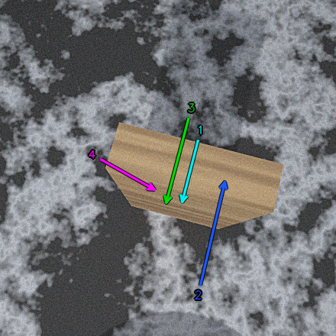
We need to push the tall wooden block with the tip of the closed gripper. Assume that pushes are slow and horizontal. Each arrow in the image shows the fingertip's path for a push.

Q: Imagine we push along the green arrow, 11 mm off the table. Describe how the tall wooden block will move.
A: It slides, and turns counterclockwise by about 15° (seen from above).

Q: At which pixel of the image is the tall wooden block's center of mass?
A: [183, 191]

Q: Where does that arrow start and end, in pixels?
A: From [188, 118] to [166, 202]
